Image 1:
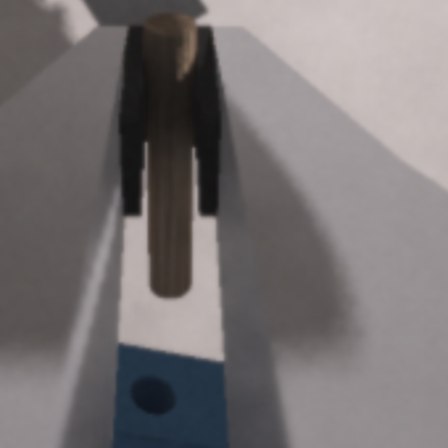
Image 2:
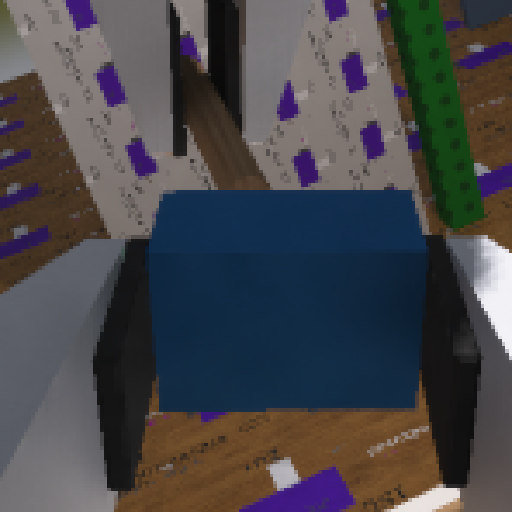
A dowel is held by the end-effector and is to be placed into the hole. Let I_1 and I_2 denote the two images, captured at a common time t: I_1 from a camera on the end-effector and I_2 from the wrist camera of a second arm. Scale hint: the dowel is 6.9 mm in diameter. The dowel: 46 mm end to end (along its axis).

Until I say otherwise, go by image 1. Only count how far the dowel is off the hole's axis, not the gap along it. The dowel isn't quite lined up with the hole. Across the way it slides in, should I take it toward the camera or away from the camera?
toward

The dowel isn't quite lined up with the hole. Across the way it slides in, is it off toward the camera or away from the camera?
away

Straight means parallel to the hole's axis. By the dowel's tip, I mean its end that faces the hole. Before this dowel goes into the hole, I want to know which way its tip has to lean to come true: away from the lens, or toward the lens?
Toward the lens

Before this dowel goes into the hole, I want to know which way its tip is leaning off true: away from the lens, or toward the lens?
Away from the lens

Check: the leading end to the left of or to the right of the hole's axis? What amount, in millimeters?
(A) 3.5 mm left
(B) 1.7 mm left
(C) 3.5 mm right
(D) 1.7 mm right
A

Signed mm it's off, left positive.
3.5 mm

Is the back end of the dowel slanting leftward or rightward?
It slants leftward.

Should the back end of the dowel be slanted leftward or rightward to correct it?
It should be slanted rightward.
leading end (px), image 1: x=170, y=283
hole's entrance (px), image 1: x=153, y=394
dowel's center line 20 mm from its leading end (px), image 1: x=170, y=183
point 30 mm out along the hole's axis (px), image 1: x=204, y=255
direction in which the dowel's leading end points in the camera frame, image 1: [-0.01, 0.87, 0.50]
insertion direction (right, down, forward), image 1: [-0.28, 0.88, 0.39]
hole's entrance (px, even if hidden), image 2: x=268, y=257
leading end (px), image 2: x=248, y=198
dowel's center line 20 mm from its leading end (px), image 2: x=217, y=137
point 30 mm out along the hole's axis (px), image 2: x=271, y=163
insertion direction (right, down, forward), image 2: [0.03, 0.50, -0.87]
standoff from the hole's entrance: 21.9 mm
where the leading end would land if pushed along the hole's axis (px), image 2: x=243, y=272
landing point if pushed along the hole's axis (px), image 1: x=136, y=382
